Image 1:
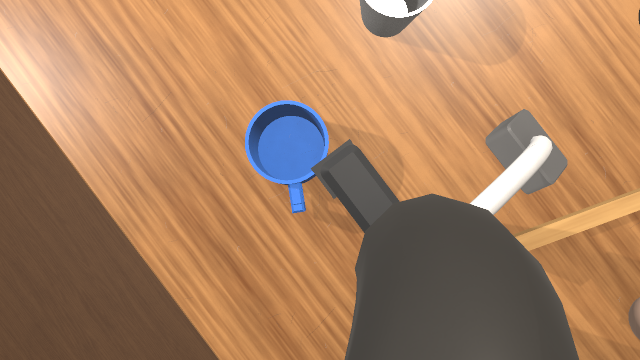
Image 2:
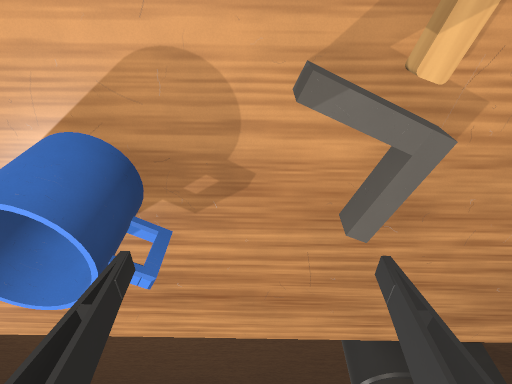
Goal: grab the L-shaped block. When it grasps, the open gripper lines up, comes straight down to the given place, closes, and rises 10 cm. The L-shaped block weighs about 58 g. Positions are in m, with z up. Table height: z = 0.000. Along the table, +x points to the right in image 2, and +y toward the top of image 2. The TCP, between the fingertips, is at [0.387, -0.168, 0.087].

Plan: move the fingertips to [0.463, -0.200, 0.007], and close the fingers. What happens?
It's held firmly, and lifts cleanly.

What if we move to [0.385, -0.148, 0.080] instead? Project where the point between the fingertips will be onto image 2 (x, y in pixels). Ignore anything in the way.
[250, 217]

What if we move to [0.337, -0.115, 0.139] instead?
[7, 275]

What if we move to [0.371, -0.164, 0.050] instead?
[226, 206]

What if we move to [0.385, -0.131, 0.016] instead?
[253, 123]
